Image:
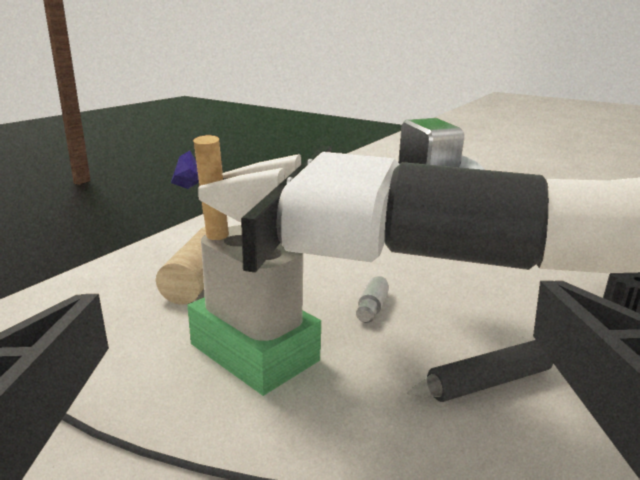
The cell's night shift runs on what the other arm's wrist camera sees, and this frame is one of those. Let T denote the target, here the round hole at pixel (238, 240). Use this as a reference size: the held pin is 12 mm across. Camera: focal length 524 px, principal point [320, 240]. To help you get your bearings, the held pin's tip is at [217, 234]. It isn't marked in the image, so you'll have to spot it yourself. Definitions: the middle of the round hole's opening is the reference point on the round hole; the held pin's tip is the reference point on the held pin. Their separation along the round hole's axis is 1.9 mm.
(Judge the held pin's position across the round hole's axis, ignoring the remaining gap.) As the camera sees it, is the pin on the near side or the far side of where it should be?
the far side

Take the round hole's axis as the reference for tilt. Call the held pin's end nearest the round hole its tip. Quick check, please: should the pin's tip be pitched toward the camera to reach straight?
Yes

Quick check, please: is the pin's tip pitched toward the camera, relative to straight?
No

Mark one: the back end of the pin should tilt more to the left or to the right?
right

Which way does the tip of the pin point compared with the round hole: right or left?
Right
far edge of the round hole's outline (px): [238, 234]
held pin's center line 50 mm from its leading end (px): [207, 145]
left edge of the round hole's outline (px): [223, 241]
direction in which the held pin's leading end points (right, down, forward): [0.00, 0.86, 0.51]
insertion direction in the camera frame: [-0.03, 0.92, 0.40]
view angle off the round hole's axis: 67°
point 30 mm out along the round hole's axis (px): [236, 186]
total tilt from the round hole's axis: 7°
